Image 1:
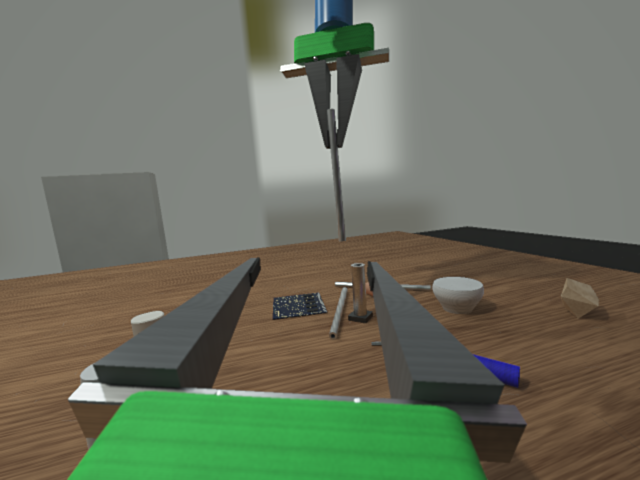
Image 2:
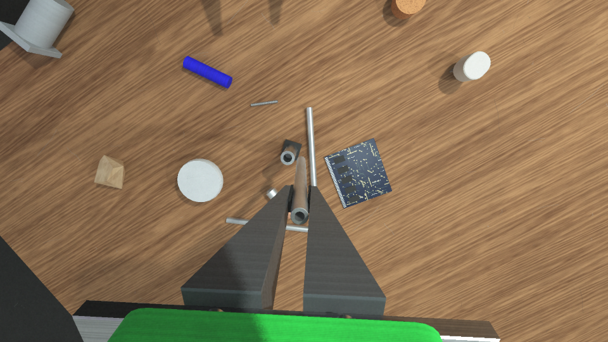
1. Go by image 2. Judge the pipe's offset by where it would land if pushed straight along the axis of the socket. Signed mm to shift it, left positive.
15 mm
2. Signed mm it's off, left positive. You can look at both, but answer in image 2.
-15 mm
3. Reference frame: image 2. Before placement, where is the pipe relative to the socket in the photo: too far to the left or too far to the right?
It's too far to the right.
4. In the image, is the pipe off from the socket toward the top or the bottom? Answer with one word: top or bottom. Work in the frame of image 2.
top
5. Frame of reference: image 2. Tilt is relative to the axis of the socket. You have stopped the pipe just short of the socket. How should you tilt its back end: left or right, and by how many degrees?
Left, 2°
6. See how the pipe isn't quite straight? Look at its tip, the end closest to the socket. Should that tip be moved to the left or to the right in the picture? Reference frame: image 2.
Right
